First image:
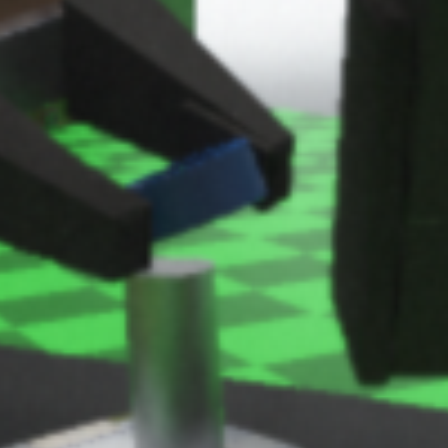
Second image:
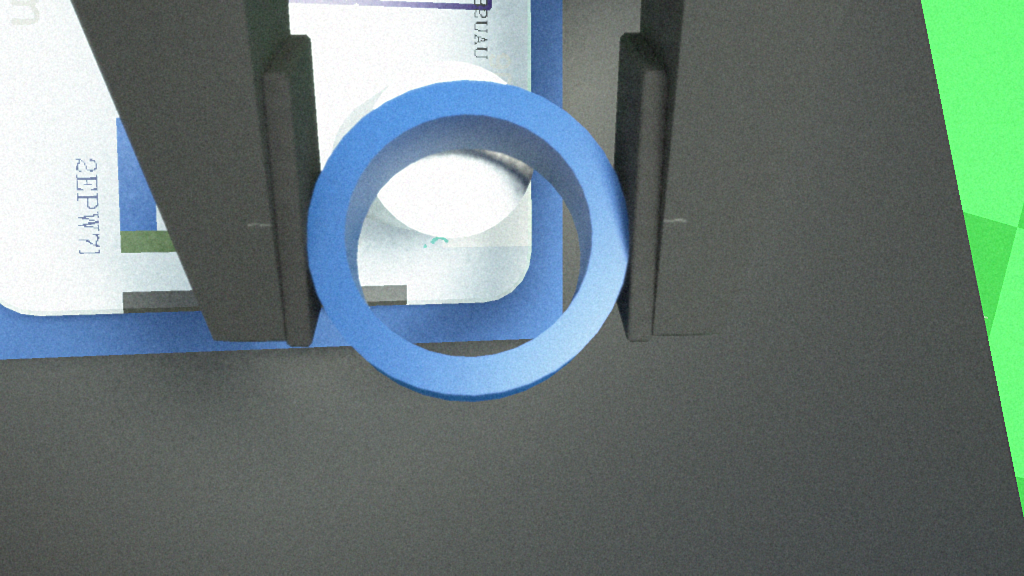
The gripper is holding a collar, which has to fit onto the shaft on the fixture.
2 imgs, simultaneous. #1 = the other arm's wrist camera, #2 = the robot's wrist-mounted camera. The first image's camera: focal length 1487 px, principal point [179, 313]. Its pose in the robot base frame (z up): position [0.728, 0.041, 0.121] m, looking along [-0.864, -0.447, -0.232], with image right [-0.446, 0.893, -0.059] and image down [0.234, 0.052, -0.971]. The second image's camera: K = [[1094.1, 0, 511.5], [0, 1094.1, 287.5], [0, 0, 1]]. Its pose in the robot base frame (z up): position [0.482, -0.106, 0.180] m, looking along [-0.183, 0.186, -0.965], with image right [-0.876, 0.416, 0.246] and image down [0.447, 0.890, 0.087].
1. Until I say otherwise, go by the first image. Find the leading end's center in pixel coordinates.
[197, 220]
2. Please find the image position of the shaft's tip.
[168, 266]
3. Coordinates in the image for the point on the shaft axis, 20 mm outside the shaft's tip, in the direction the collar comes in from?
[162, 171]
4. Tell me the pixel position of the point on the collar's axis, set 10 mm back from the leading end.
[179, 174]
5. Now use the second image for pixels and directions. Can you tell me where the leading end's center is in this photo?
[469, 256]
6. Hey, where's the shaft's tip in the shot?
[451, 150]
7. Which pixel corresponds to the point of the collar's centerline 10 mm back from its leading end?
[469, 236]
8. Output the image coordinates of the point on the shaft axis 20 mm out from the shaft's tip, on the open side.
[492, 142]
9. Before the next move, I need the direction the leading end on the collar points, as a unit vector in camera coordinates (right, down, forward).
[-0.04, 0.16, 0.99]
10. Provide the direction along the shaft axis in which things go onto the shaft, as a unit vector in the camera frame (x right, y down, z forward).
[-0.25, -0.09, 0.97]
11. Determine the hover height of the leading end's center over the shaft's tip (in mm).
10.9 mm
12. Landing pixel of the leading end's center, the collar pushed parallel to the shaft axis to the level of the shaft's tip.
[449, 250]
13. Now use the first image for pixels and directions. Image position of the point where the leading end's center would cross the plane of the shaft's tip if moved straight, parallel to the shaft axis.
[200, 273]
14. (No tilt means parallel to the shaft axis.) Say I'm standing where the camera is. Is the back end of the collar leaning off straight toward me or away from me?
Away
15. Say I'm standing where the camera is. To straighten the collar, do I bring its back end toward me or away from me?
Toward
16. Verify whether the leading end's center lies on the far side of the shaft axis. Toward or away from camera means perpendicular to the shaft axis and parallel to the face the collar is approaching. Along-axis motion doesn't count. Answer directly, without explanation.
No
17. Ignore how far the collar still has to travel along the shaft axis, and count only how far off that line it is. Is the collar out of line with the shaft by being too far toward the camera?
Yes
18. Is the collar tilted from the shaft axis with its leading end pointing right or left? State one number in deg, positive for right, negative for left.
18.0
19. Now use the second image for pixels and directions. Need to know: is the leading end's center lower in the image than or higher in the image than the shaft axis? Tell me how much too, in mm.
Lower, 11.3 mm
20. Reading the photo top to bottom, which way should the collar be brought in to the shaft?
Toward the top
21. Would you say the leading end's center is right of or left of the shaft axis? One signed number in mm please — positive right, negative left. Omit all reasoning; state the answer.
-0.4
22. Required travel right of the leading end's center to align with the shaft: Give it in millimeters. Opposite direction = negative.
0.4
